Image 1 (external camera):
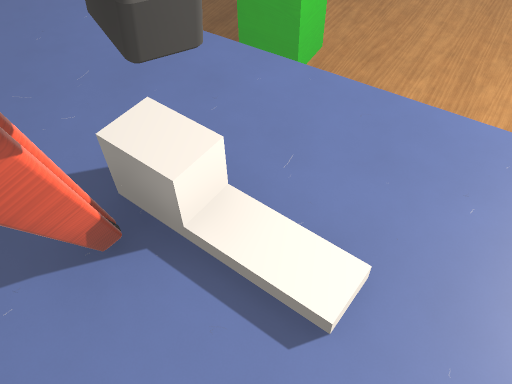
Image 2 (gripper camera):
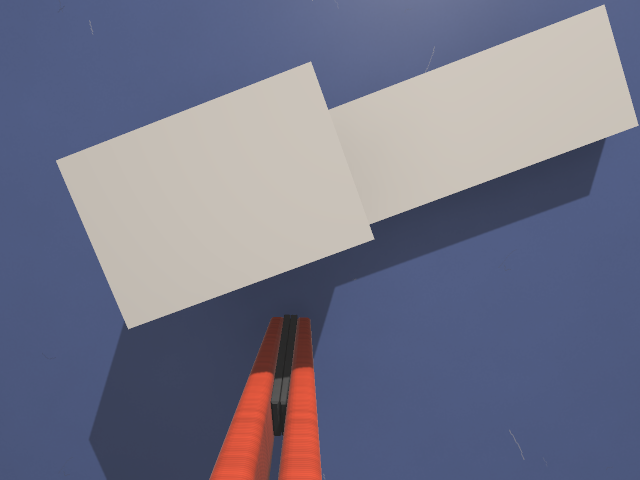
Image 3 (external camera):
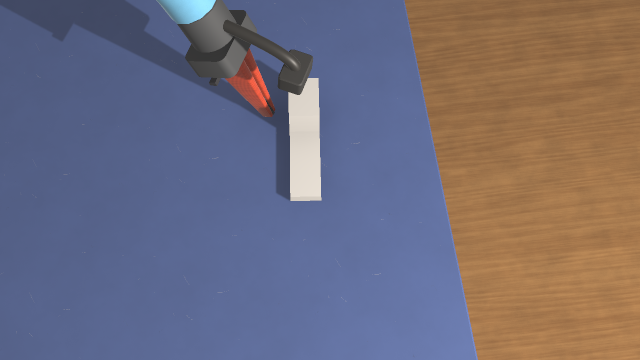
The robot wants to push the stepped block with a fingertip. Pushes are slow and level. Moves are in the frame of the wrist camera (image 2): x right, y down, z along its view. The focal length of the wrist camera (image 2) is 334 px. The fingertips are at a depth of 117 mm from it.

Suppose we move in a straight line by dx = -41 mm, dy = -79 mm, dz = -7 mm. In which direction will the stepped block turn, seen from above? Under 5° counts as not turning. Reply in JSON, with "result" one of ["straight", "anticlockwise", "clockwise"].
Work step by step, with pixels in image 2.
The push goes from (291, 329) to (166, 96).
In image 2, it goes mostly up.
The center of mass is at (314, 178). Projected to the push's height, it's at (315, 182).
The push's line passes left of the center of mass.
Pushing up, left of the center of mass, turns it clockwise.
Answer: {"result": "clockwise"}

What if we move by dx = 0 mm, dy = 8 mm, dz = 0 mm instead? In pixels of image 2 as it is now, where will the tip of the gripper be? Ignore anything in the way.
(291, 352)

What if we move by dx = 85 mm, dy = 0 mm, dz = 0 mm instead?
(533, 329)

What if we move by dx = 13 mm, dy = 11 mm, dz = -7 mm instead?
(328, 370)
